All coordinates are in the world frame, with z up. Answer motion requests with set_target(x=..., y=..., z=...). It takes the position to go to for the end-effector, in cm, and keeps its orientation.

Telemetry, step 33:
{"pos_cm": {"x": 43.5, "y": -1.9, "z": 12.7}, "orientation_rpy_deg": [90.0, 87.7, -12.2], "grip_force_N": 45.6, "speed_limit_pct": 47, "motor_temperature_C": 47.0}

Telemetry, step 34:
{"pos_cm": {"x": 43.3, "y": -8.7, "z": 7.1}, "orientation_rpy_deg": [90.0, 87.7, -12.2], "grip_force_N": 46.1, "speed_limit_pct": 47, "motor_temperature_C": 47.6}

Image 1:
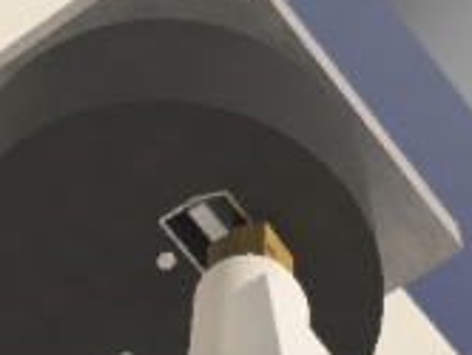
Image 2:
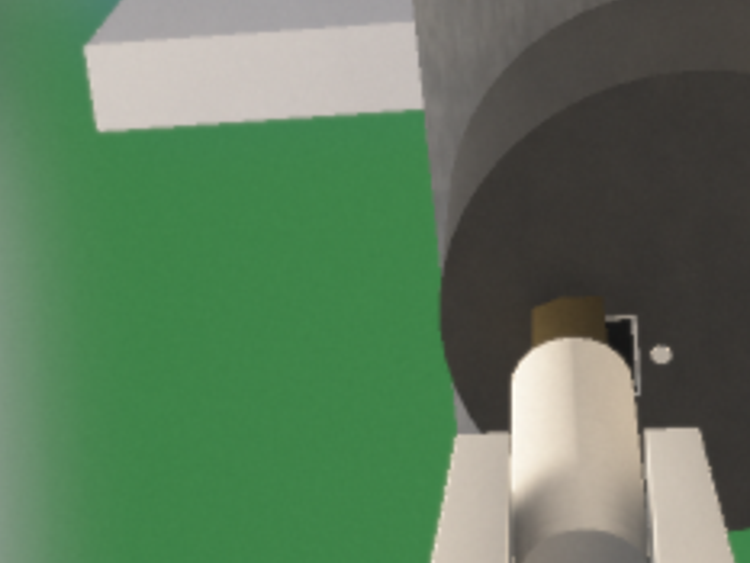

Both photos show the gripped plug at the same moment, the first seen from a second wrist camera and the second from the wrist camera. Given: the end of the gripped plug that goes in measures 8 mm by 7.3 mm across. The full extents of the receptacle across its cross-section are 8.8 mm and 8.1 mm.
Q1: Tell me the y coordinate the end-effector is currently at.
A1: -8.7 cm
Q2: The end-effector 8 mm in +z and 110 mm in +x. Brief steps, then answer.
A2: Now at {"x": 43.3, "y": -8.7, "z": 7.1}
Move by {"x": 11.0, "y": 0.0, "z": 0.8}
x: 43.3 + 11.0 = 54.3
y: -8.7 + 0.0 = -8.7
z: 7.1 + 0.8 = 7.9
=> set_target(x=54.3, y=-8.7, z=7.9)
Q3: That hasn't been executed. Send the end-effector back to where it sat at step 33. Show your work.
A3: Now at {"x": 43.3, "y": -8.7, "z": 7.1}
Move by {"x": 0.2, "y": 6.8, "z": 5.6}
x: 43.3 + 0.2 = 43.5
y: -8.7 + 6.8 = -1.9
z: 7.1 + 5.6 = 12.7
=> set_target(x=43.5, y=-1.9, z=12.7)
